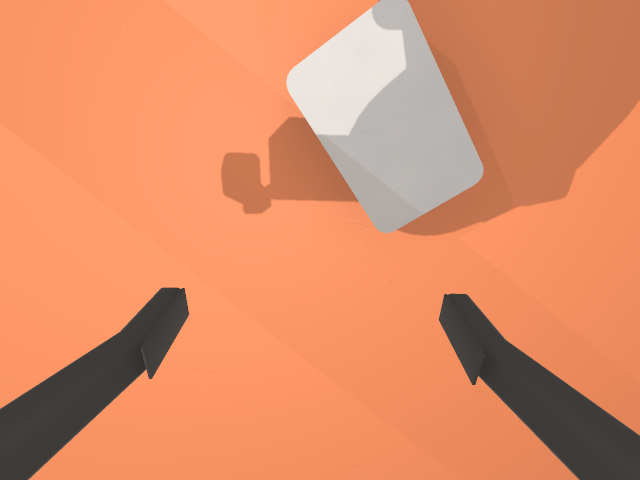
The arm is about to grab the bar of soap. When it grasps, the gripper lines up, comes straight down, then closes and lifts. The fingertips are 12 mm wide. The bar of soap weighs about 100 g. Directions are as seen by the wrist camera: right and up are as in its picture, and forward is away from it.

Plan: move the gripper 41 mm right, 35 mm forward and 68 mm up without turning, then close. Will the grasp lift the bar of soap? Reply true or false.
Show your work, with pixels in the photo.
Open fingertips: (304, 144) and (500, 149)
Their height above the table: 18 mm
Way in: clear.
The fingers overlap it by 8 mm from their tips.
Width at the pads: 75 mm
Once gripped, the pads press on it about 25° from head-on.
Weight: about 100 g
Center of mass: (384, 127), 9 mm horizontally from the middle of where it's gripped
The pads can hold that.
Answer: true

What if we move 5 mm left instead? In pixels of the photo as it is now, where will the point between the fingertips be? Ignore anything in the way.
(301, 304)

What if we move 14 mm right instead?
(353, 304)
